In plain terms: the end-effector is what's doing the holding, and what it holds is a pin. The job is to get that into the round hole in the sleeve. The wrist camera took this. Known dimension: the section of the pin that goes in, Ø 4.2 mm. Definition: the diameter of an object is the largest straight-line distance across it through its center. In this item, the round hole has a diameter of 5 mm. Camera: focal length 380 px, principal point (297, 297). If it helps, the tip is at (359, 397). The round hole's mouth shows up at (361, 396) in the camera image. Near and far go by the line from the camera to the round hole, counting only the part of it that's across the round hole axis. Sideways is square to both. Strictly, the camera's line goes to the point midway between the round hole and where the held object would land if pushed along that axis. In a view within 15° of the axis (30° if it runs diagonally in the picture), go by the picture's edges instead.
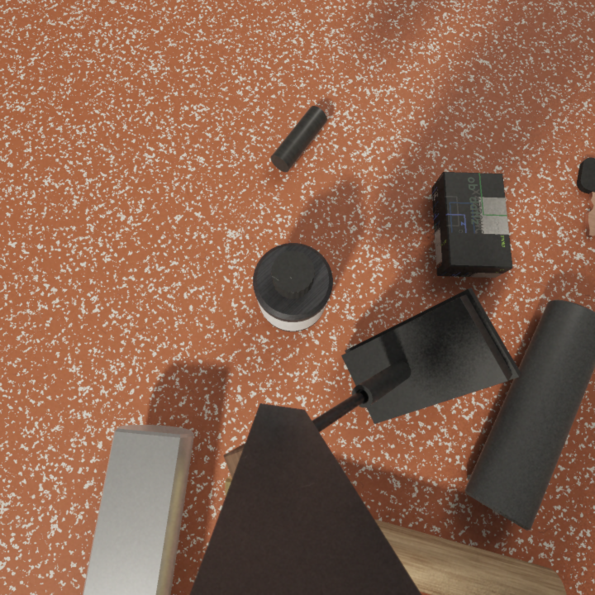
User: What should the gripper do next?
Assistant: It's lined up and straight, so slide it straight in.

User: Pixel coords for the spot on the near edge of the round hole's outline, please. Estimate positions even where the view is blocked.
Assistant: (366, 393)

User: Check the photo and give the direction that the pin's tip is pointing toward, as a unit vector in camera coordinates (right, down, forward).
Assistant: [0.61, -0.11, 0.78]

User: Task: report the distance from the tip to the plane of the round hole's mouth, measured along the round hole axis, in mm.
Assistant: 1.8

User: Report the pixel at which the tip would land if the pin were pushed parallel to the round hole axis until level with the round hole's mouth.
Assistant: (361, 396)

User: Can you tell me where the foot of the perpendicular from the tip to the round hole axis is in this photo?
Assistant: (359, 398)
